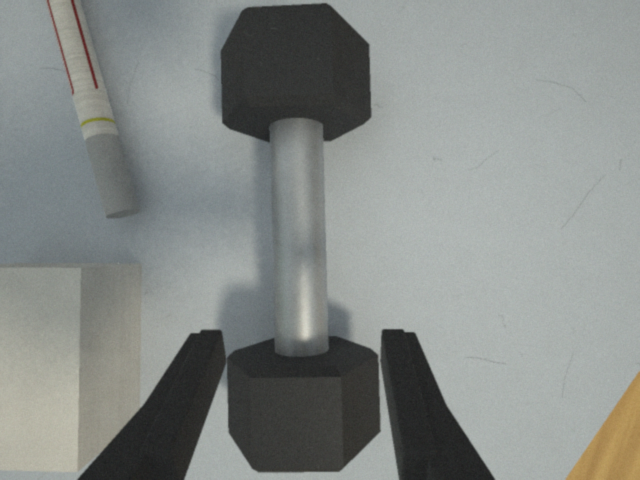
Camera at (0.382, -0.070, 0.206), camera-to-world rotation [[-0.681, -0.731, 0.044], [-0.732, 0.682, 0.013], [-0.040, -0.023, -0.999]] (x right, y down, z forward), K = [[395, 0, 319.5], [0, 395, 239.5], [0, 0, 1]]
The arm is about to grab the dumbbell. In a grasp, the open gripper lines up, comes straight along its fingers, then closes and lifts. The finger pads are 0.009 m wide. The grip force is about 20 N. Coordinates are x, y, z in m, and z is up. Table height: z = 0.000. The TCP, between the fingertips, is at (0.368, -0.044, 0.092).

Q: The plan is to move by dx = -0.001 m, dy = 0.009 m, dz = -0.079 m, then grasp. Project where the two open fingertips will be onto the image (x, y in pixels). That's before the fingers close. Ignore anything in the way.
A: (257, 321) and (349, 321)

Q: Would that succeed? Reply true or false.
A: false
